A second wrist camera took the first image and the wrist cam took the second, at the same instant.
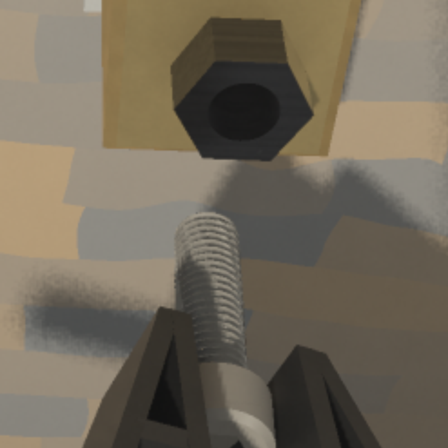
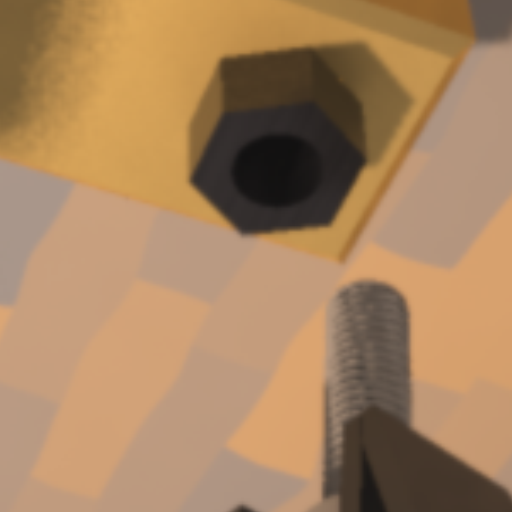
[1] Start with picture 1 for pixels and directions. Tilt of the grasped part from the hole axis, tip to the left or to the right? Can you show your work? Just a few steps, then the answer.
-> Tip at (206, 235)
30 mm back along its center line: (213, 416)
If it were straight, that would be at (223, 426)
The difference has a component of 8.0 px to the left
At about 9.48 px/mm, that's 8.0 / 9.48 = 0.8 mm
Its tail end leans asin(0.8 / 30) = 2° that way, so its tip points to the right
Final answer: Right

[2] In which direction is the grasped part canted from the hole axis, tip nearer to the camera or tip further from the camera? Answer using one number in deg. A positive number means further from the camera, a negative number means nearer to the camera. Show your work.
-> If it were straight, the grasped part would be seen about 43° from end-on
It's seen about 40° from end-on
Its tail end leans 43 - 40 = 3° nearer to the camera, so its tip points further from the camera
Final answer: 3

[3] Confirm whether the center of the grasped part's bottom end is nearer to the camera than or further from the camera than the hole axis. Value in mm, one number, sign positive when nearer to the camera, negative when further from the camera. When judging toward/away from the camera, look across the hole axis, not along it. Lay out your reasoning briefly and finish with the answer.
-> Picture 1: tip at (206, 235), hole at (244, 112)
Picture 2: tip at (367, 308), hole at (277, 171)
Let g be the gap along the axis, d the offset away from picture 1's camera, and s the offset to the right in picture 1
s ≈ -6.2 mm
In picture 1 it looks 14.2 mm out along the axis: 0.61 g + 0.79 d + 0.02 s = 14.2
In picture 2 it looks 7.8 mm across the axis (right is positive): 0.97 d + 0.24 s = 7.8
Solving: g = 11.1 mm, d = 9.6 mm
Final answer: -9.6

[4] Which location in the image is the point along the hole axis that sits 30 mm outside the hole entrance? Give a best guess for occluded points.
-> (266, 284)

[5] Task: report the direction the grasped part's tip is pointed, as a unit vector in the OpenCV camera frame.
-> [0.04, -0.65, 0.76]

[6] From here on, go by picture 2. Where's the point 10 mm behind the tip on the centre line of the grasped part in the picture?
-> (367, 384)

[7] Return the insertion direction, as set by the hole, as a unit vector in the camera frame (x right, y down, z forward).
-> [0.00, -0.69, 0.73]

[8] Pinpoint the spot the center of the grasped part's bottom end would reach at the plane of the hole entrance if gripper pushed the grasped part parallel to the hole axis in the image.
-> (360, 234)

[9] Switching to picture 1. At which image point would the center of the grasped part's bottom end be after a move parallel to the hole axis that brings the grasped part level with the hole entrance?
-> (201, 177)

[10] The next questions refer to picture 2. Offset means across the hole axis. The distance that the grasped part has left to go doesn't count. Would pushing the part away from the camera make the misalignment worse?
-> Yes
